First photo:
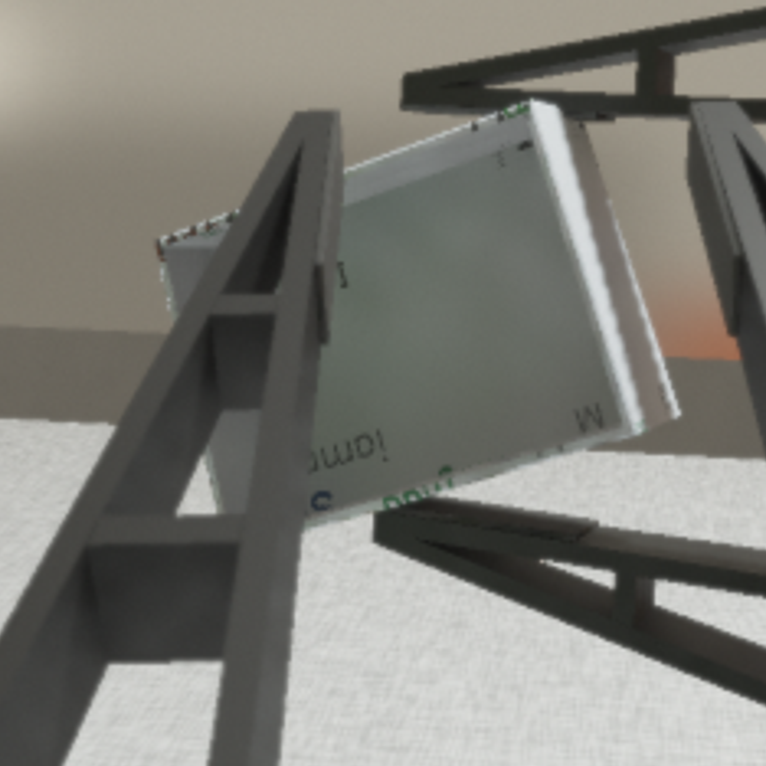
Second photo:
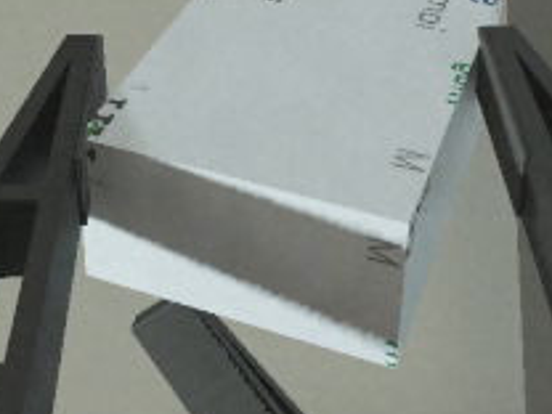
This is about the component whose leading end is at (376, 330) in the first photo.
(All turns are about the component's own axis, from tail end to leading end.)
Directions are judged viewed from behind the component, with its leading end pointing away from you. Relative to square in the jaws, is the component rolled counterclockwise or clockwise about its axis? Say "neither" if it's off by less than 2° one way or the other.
clockwise
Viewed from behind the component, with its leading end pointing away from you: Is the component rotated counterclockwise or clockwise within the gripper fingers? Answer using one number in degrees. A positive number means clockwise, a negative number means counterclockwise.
22
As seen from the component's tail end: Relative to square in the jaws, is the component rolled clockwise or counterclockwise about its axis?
clockwise
